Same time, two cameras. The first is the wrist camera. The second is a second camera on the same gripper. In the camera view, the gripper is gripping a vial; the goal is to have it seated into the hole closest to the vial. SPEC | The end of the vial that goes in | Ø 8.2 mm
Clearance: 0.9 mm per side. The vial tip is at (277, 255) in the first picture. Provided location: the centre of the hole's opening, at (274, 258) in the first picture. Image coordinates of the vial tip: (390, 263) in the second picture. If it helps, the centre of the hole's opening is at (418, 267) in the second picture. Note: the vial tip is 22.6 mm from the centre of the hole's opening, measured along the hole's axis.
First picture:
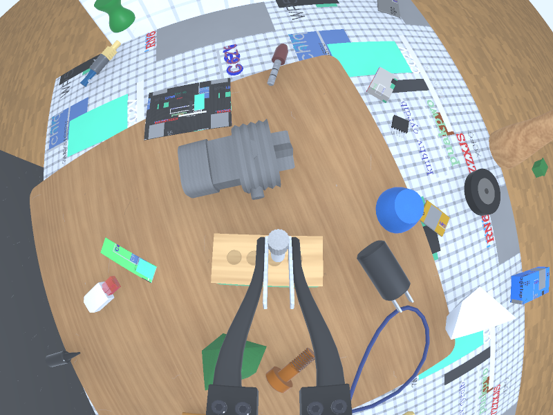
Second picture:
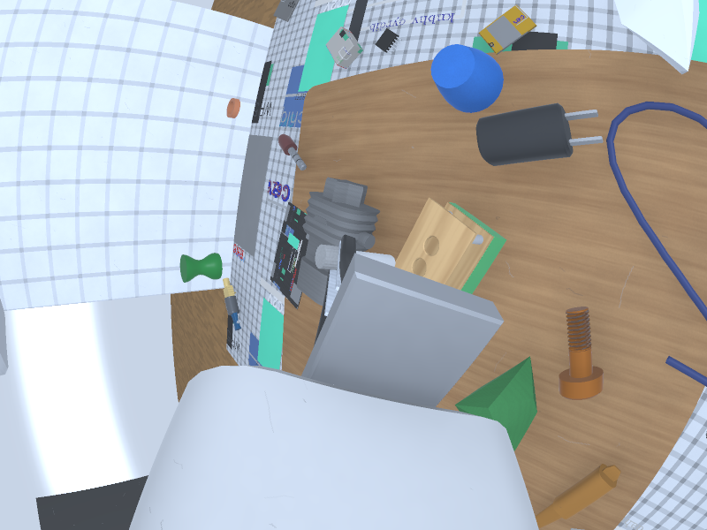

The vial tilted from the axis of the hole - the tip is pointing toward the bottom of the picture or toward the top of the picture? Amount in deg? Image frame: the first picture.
down, 6°
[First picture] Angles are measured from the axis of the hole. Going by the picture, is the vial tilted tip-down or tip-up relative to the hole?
tip-down
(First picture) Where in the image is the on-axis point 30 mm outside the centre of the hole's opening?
(273, 253)
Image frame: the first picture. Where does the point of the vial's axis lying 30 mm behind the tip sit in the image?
(278, 243)
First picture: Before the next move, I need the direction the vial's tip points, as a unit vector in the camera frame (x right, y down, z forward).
[0.00, 0.38, 0.92]
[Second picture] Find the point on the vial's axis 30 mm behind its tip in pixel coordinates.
(335, 258)
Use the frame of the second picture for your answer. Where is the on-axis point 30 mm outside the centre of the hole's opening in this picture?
(376, 266)
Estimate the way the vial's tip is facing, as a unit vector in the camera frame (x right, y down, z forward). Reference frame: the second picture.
[0.84, 0.08, 0.54]
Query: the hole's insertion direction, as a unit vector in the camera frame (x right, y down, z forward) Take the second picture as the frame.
[0.80, 0.02, 0.61]
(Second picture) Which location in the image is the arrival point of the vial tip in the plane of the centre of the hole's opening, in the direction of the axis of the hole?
(421, 264)
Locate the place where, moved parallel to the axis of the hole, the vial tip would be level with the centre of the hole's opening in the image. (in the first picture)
(277, 259)
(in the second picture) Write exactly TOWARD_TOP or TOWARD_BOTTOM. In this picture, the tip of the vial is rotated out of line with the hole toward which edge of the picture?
TOWARD_BOTTOM
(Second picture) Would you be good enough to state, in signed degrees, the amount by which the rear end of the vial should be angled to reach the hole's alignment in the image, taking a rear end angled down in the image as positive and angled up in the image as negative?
+3°
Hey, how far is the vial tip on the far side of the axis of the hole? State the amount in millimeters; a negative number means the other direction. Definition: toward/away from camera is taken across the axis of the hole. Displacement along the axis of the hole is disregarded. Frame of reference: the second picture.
-2
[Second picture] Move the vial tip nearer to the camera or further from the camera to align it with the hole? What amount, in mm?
further, 2 mm
